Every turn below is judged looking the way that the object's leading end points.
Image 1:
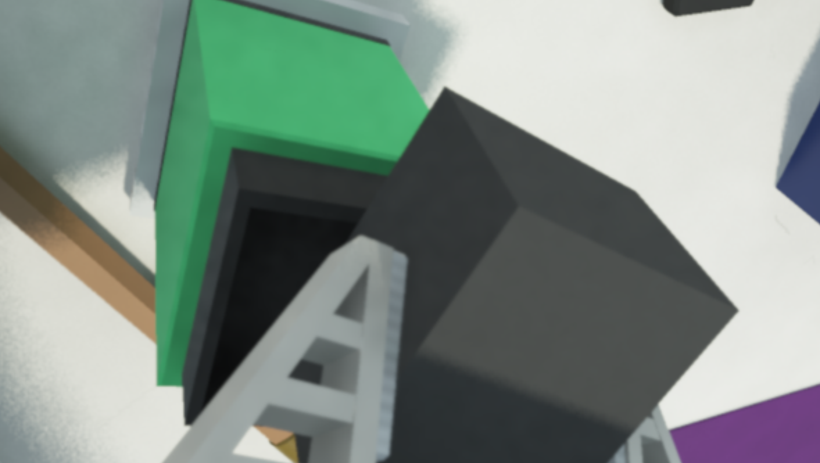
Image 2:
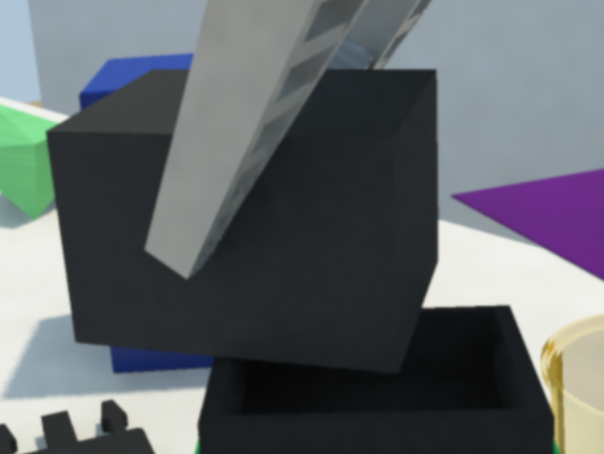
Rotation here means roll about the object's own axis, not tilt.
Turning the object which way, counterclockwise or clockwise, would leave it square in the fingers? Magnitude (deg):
3 degrees clockwise
